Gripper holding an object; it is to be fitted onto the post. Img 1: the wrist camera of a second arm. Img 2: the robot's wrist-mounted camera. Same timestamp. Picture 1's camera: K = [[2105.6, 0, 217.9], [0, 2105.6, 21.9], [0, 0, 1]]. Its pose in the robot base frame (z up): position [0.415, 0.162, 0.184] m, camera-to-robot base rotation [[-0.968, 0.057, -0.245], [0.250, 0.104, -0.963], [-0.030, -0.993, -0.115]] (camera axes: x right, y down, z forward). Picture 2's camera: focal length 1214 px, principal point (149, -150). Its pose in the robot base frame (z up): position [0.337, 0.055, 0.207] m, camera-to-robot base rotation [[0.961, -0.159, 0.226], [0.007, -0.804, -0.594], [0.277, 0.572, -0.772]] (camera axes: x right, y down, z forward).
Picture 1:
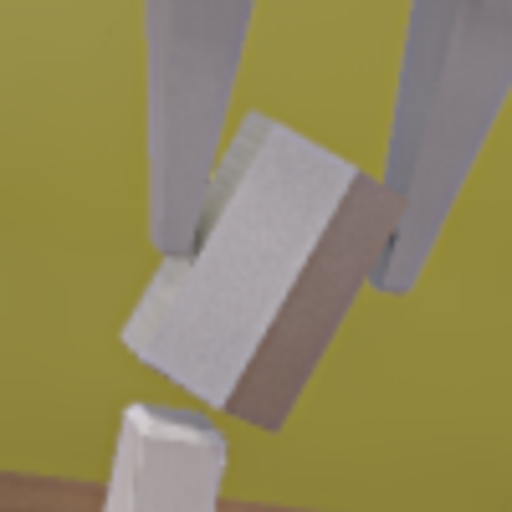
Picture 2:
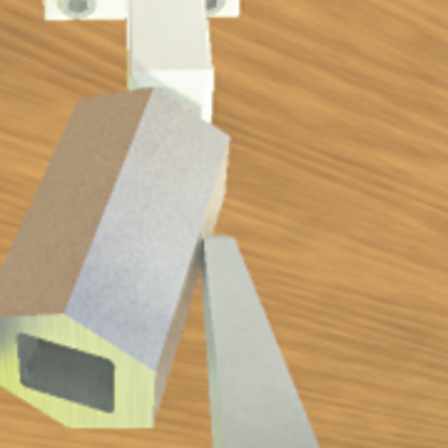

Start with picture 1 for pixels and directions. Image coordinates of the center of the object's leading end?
(197, 386)
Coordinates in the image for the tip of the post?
(178, 417)
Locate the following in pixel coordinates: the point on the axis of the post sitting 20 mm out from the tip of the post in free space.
(216, 236)
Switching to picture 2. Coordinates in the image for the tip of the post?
(171, 107)
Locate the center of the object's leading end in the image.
(152, 145)
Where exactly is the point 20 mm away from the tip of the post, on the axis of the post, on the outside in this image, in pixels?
(181, 257)
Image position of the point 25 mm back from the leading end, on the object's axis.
(79, 337)
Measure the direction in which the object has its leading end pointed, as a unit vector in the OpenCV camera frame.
[0.29, -0.57, 0.76]
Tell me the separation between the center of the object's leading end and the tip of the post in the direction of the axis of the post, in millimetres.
3.0 mm
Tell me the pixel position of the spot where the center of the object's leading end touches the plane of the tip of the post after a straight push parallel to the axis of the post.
(151, 124)
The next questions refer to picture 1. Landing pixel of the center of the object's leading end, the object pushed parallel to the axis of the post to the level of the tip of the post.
(191, 412)
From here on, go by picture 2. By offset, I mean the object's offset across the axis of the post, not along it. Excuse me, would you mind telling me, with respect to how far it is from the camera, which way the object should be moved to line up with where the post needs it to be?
Nearer the camera
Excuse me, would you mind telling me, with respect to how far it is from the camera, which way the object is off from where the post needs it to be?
Too far from the camera
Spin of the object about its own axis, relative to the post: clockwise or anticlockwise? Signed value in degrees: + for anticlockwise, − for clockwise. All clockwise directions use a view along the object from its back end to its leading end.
-1
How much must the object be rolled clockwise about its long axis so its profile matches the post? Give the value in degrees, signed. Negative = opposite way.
-1
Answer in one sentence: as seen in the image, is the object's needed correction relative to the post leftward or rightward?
Its needed correction is rightward.
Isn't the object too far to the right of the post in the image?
No
